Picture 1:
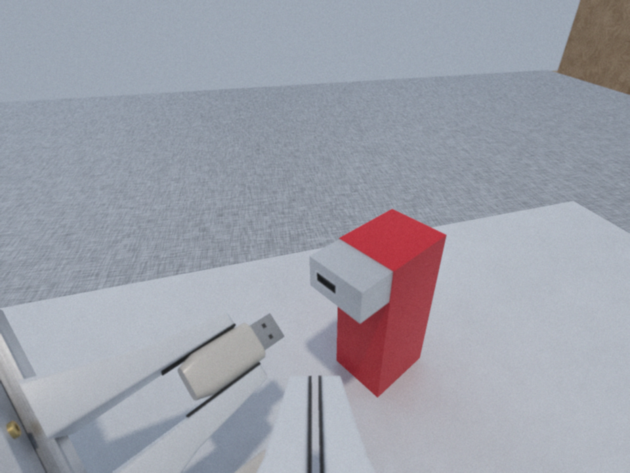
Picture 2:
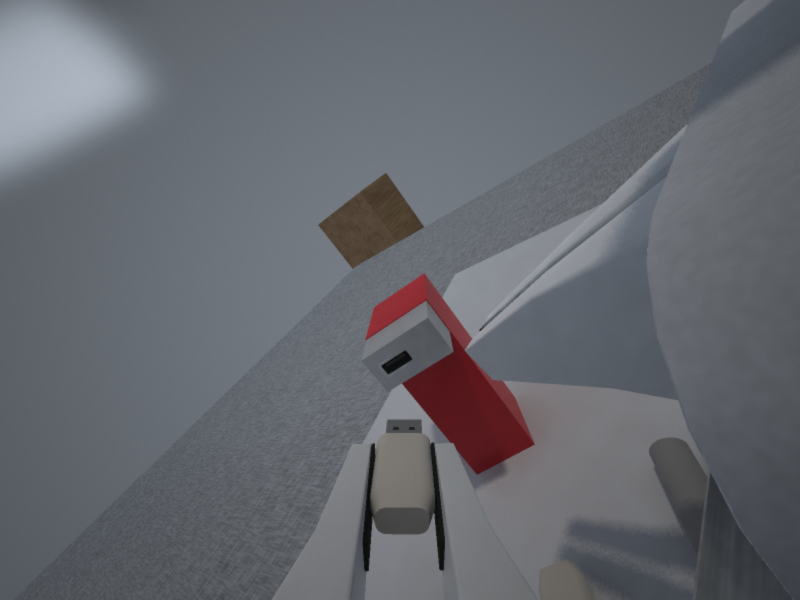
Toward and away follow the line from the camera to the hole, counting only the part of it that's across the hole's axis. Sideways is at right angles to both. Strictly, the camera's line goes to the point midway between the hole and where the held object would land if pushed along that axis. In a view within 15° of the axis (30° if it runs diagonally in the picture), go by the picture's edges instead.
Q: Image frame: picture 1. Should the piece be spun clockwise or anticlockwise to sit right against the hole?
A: anticlockwise
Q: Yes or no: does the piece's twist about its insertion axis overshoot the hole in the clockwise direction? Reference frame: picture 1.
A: Yes
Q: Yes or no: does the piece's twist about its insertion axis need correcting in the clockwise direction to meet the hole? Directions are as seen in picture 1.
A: No
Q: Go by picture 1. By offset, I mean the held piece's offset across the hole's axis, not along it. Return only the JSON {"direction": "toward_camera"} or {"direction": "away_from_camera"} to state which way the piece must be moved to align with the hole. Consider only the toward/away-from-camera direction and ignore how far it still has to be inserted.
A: {"direction": "toward_camera"}
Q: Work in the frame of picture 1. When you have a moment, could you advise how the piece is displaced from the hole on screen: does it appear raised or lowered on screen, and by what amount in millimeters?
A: Lowered, 4 mm
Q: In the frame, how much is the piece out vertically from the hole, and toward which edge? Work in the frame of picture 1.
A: 4 mm, toward the bottom edge
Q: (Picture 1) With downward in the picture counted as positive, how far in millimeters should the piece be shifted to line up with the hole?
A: -4 mm
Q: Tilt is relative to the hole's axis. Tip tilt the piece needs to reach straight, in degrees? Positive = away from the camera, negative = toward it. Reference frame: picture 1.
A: -6°
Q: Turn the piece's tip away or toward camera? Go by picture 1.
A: toward
